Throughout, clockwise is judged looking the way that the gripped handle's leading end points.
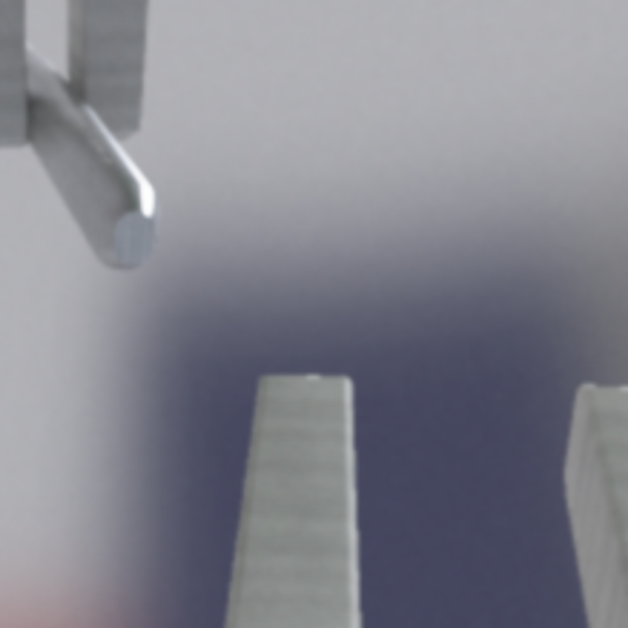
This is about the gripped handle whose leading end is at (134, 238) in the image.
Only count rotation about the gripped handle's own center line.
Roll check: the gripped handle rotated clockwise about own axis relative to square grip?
No
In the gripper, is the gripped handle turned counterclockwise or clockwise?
Counterclockwise
